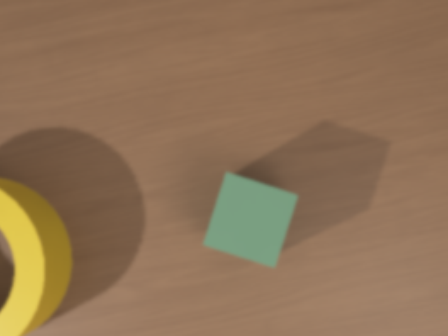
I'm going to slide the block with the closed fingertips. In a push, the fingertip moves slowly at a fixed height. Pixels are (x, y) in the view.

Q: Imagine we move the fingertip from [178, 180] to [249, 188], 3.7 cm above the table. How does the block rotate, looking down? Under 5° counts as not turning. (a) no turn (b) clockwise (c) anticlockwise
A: b
